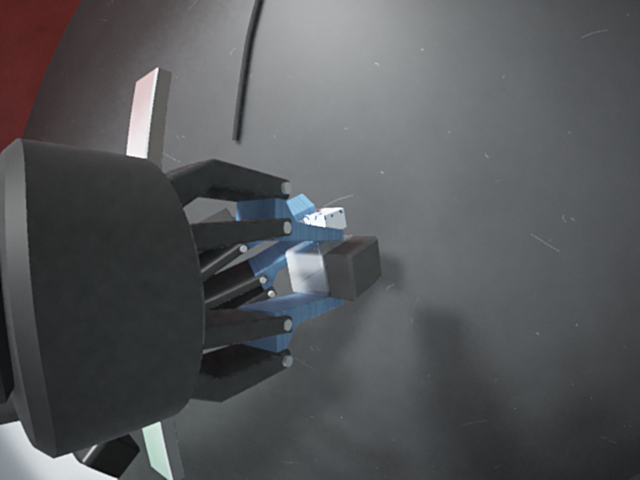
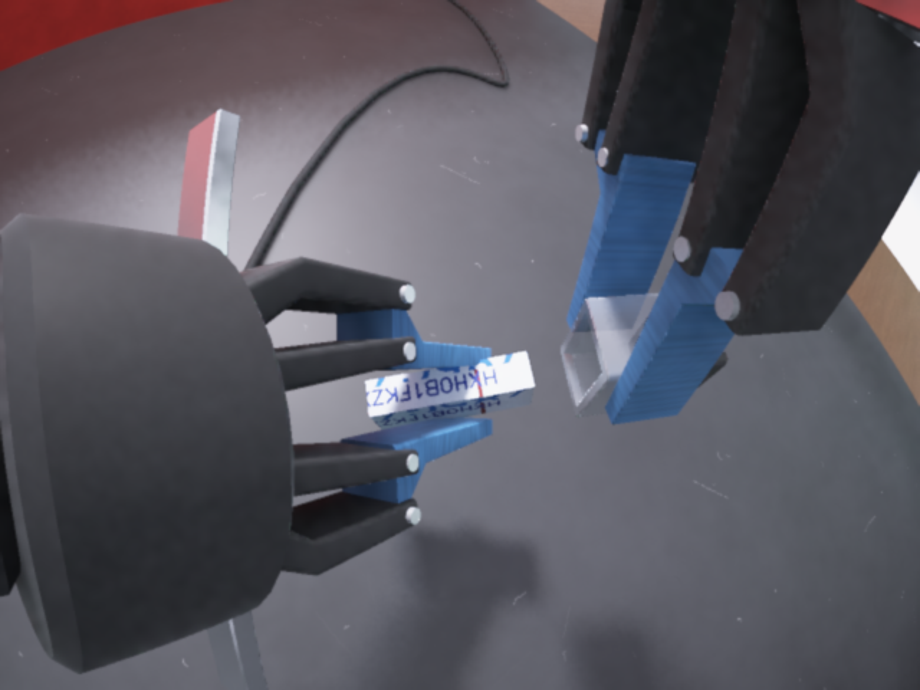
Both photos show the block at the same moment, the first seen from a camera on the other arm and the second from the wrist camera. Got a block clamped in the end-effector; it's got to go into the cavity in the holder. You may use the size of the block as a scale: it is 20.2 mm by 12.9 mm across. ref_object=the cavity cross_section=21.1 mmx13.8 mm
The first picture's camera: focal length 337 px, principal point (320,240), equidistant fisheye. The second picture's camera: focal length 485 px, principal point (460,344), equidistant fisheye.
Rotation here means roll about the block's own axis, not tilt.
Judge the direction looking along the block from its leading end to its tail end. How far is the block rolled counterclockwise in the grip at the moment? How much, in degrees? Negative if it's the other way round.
-24
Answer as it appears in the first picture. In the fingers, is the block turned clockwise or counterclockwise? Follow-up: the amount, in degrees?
24° clockwise
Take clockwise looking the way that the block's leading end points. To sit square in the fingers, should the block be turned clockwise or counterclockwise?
Clockwise
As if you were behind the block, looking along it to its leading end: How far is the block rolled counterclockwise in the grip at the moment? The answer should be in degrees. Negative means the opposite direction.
24
